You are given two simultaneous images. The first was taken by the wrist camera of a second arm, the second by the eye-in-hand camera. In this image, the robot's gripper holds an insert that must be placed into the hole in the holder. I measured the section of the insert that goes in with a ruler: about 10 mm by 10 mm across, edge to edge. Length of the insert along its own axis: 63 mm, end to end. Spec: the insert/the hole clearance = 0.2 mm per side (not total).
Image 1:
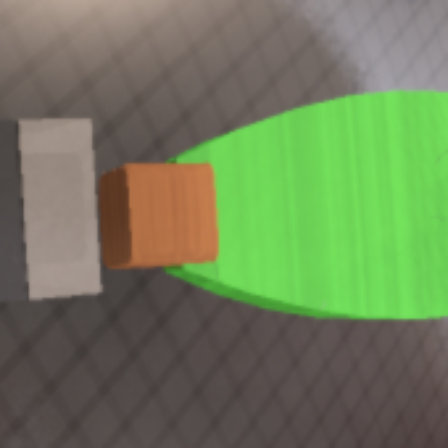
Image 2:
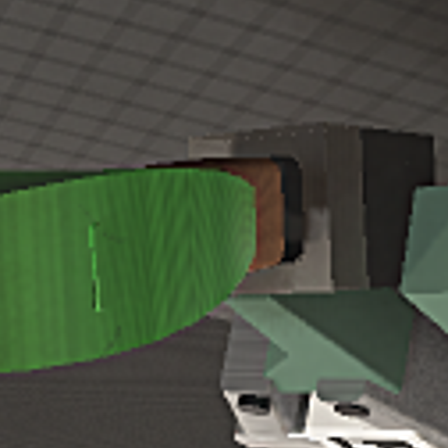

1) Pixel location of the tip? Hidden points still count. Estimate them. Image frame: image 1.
[114, 218]
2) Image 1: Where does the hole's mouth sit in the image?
[63, 207]
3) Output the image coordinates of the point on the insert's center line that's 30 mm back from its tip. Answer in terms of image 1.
[370, 209]
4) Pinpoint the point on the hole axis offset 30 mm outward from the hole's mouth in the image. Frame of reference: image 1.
[315, 193]
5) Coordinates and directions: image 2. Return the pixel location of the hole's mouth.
[257, 211]
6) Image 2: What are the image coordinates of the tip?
[238, 211]
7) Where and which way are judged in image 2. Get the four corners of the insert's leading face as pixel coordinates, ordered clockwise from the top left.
[194, 160], [280, 159], [284, 263], [199, 260]
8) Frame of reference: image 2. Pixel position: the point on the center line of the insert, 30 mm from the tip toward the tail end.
[28, 250]
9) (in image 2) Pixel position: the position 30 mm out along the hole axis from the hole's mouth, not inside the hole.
[51, 209]
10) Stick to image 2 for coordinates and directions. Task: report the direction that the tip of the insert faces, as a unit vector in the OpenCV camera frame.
[0.62, -0.14, 0.77]
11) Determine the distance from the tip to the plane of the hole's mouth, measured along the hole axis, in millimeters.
5.3 mm
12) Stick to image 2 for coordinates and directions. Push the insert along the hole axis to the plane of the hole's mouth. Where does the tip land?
[269, 211]
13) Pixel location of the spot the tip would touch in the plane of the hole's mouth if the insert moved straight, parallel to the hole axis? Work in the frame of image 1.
[64, 221]
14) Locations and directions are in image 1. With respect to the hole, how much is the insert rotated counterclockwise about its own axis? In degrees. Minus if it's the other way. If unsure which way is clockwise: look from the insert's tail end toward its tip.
-4
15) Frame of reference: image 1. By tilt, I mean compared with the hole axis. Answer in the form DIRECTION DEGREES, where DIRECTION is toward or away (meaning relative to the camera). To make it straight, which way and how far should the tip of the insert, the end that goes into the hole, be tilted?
toward 6
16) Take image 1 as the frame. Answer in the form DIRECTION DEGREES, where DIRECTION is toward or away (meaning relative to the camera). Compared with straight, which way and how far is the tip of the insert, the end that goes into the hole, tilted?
away 6
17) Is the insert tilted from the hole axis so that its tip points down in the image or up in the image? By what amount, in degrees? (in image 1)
up, 1°
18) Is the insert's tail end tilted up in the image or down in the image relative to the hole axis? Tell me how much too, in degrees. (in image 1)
down, 1°
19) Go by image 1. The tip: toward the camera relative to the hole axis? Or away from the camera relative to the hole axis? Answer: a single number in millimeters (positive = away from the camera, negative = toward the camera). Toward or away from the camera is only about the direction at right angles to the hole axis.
-0.1
